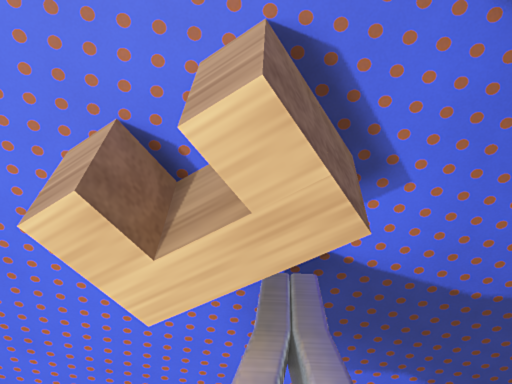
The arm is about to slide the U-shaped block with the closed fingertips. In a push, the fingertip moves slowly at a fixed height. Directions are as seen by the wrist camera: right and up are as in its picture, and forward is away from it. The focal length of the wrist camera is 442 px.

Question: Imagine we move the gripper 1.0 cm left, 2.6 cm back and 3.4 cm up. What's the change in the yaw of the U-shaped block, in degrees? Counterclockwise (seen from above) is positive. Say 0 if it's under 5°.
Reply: 21

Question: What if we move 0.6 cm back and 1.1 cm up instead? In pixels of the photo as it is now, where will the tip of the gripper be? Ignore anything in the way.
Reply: (289, 266)
